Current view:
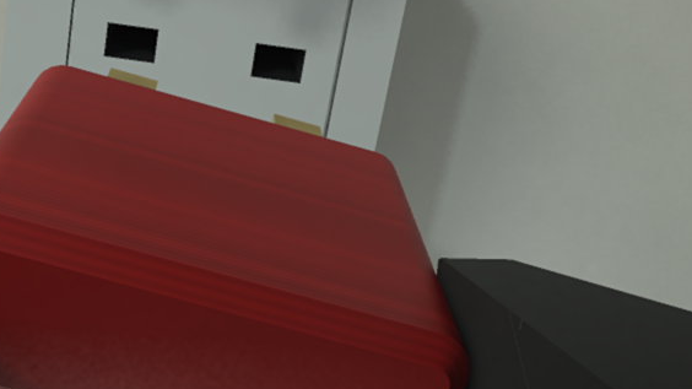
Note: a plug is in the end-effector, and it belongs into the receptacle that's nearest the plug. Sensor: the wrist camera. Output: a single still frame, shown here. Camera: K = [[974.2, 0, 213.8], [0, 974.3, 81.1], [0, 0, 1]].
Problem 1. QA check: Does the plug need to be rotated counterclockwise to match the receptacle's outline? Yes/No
Yes
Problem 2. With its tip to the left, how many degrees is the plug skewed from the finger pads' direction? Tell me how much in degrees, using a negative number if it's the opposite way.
-2.2
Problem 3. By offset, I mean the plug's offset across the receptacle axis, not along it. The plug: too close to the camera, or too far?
Too far
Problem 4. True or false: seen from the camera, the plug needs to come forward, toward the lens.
True
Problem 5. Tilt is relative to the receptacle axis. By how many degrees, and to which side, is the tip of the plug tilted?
2.2° to the right
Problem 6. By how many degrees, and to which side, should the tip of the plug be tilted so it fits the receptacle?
2.2° to the left
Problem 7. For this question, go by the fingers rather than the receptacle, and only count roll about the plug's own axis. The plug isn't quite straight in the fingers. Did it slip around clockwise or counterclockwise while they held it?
It slipped around clockwise, 14.4 degrees.
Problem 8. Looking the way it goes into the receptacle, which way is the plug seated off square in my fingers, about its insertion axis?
Clockwise
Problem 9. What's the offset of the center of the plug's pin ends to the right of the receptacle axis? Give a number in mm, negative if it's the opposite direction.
0.9
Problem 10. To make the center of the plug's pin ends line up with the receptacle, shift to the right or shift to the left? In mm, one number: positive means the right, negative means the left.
-0.9
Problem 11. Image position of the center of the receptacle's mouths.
[205, 53]
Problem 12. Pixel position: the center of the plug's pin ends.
[212, 110]
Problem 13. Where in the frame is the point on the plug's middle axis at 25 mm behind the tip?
[204, 186]
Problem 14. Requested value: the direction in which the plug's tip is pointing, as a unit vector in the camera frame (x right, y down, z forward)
[0.03, -0.30, 0.95]
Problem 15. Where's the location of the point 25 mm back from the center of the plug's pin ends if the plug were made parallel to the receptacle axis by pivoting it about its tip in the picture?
[213, 187]
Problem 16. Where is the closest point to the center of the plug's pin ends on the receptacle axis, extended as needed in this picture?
[204, 91]
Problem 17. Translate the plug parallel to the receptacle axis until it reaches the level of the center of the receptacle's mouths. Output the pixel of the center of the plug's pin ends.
[211, 70]
